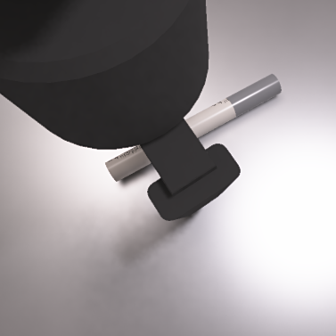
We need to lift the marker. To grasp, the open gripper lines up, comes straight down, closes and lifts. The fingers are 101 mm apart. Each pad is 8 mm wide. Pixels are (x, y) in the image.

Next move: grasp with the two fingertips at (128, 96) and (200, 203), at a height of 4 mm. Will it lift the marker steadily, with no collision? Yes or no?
Yes
